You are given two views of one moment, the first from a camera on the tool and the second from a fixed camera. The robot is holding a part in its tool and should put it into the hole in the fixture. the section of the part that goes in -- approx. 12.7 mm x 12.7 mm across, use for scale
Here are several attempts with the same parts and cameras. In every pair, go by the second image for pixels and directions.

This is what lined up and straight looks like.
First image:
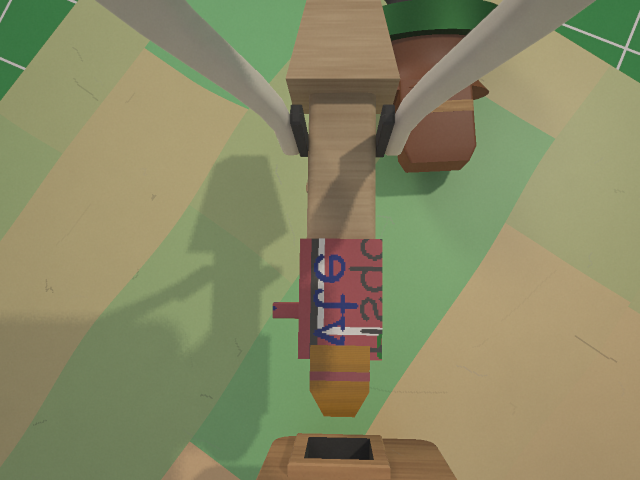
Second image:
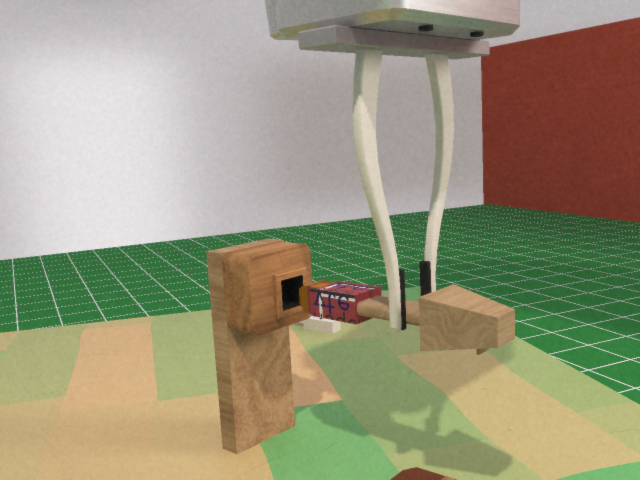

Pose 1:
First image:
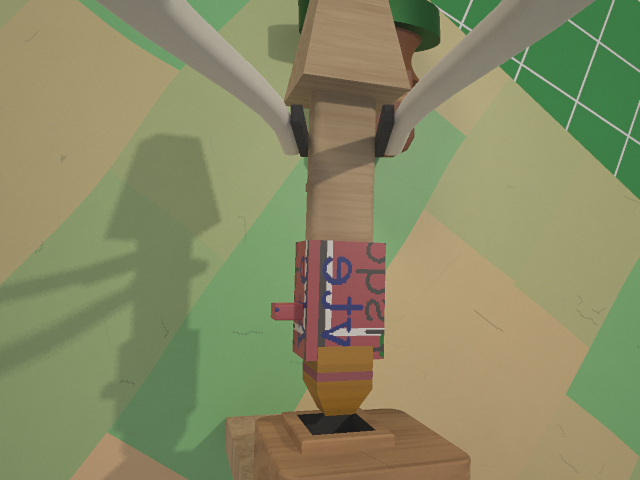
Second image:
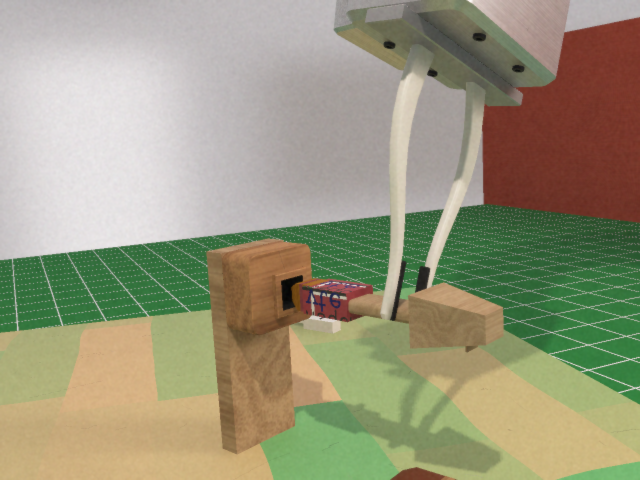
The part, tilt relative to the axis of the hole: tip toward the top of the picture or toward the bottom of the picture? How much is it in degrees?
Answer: 0°
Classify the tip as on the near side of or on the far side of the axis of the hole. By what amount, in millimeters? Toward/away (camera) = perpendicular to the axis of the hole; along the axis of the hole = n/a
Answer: near side, 0.1 mm
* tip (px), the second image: (296, 292)
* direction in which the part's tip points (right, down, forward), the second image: [-0.74, -0.07, 0.67]

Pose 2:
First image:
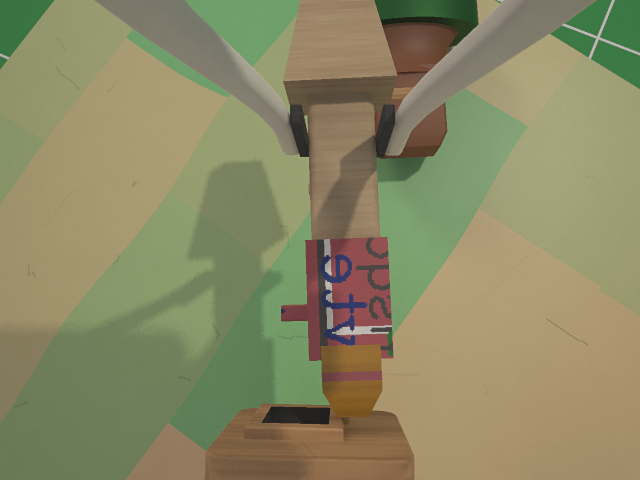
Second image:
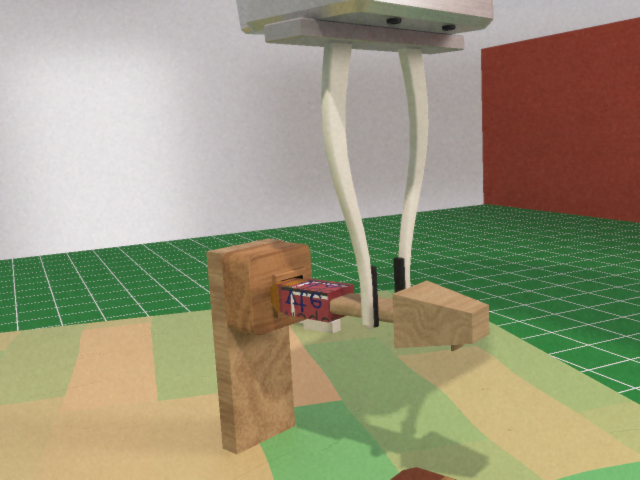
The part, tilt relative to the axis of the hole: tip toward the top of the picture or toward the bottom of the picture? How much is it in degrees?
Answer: down, 1°
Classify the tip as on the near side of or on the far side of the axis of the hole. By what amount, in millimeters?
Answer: near side, 12.6 mm
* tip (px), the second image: (275, 293)
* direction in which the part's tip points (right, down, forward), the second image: [-0.77, -0.06, 0.63]

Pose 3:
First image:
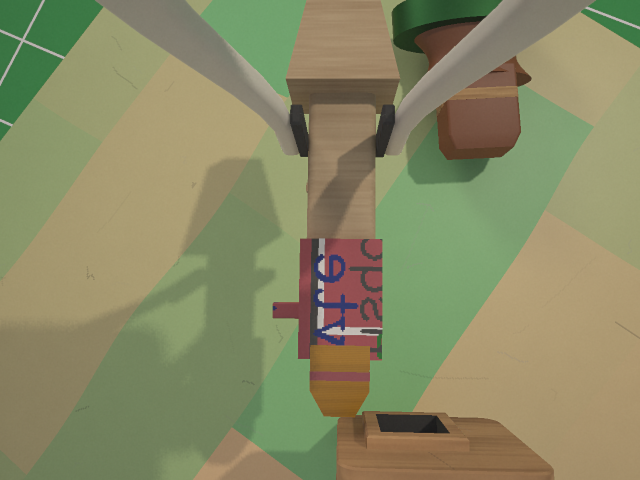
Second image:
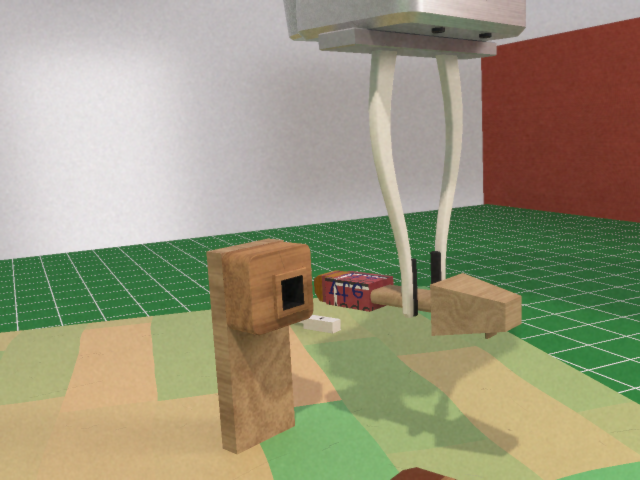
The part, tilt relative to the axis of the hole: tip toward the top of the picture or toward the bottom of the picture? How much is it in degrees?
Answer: 0°
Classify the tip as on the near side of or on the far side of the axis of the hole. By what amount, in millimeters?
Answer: far side, 14.8 mm
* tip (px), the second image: (318, 284)
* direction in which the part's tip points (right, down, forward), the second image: [-0.74, -0.07, 0.67]
